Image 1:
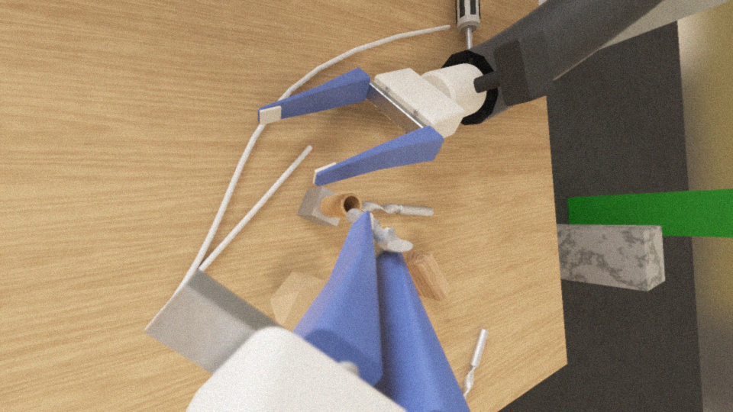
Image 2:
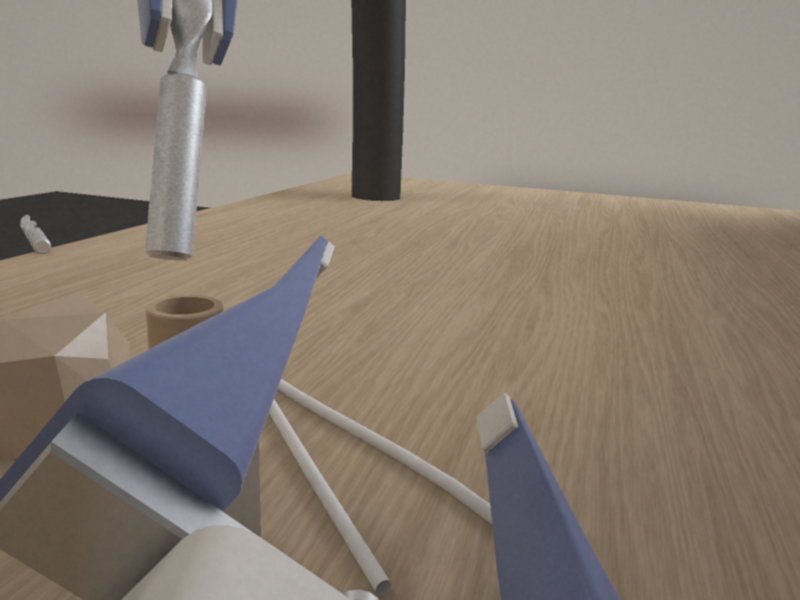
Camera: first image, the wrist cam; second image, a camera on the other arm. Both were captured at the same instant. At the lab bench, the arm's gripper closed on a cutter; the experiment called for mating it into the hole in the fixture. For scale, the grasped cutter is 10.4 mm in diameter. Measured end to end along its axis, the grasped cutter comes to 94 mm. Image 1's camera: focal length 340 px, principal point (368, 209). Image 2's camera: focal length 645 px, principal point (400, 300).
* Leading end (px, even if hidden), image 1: (353, 216)
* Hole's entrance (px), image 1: (351, 205)
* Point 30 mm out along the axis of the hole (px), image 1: (377, 203)
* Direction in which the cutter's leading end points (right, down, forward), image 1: [-0.23, -0.10, 0.97]
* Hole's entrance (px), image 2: (184, 305)
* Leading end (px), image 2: (168, 258)
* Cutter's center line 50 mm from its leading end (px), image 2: (187, 48)
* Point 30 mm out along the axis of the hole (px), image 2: (177, 170)
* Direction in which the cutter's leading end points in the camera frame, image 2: [-0.06, 1.00, -0.07]
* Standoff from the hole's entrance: 9.1 mm
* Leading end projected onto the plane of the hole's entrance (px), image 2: (171, 295)
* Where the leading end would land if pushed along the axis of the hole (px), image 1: (346, 216)
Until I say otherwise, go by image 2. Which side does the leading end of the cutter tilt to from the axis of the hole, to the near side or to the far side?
Near side
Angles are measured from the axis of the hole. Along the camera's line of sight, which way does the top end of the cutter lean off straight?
Away from the camera
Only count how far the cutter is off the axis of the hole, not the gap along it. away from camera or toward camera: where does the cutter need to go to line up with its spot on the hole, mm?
toward camera, 8.1 mm
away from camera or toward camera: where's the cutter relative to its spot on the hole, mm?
away from camera, 8.1 mm
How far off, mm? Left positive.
2.9 mm
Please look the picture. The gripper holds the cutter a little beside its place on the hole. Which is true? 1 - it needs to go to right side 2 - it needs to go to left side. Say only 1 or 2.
1
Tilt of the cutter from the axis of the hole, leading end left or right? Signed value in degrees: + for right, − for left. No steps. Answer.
-8
